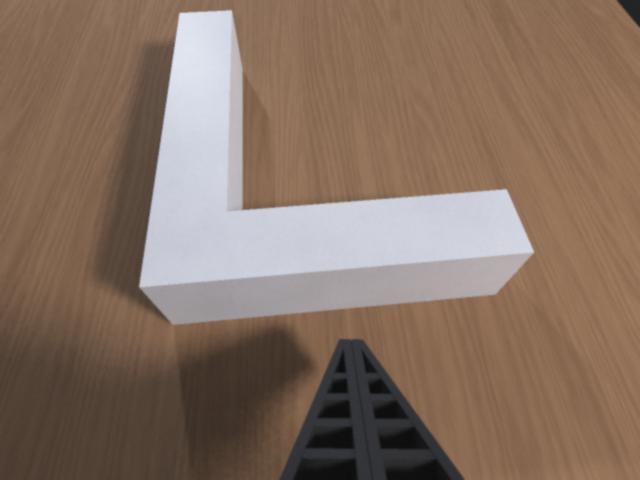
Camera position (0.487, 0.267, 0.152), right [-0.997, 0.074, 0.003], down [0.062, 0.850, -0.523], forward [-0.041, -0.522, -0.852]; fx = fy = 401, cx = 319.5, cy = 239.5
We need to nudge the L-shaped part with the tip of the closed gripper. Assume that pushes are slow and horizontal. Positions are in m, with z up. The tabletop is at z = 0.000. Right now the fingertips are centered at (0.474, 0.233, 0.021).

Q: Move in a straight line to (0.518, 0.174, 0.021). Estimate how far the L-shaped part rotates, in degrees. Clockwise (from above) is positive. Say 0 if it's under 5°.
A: 11

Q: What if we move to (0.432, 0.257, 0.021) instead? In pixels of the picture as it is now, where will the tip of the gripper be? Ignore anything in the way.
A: (500, 431)

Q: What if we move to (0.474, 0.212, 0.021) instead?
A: (343, 301)
